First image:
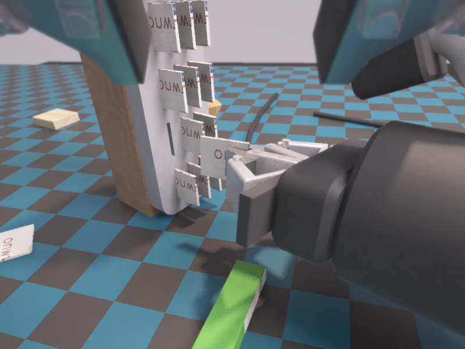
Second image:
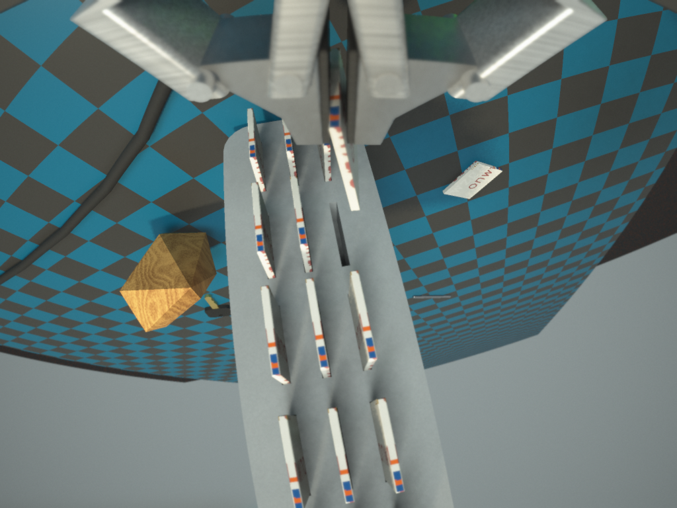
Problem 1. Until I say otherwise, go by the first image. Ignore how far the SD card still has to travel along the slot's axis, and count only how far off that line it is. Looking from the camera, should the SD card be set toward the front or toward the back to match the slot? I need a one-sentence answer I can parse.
It should be set toward the back.

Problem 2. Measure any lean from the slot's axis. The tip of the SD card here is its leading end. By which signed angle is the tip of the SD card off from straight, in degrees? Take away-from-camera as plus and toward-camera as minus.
-7°

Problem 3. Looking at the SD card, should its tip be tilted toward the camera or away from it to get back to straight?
away

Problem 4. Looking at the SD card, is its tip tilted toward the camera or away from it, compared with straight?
toward

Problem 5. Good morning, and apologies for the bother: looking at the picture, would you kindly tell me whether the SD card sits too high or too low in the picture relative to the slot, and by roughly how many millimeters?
Too low, by 3.2 mm

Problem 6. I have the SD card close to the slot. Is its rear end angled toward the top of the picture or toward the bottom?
Top

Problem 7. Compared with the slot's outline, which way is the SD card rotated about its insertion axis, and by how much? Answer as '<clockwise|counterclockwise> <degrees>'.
clockwise 10

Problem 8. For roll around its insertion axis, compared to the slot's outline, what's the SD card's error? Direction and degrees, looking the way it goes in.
Clockwise 10°

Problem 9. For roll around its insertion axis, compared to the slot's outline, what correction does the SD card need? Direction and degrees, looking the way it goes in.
Counterclockwise 10°
